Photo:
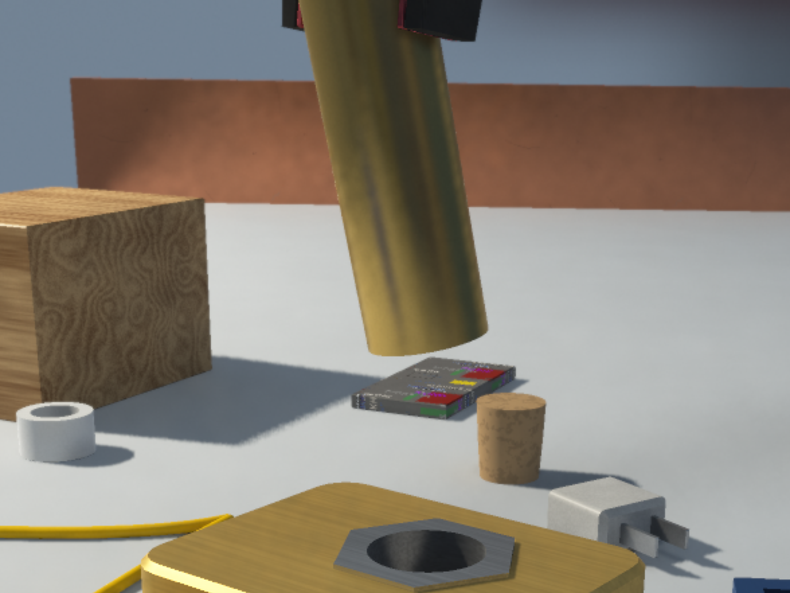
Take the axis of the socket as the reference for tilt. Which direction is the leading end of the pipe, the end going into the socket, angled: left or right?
right

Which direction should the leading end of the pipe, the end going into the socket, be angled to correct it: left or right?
left
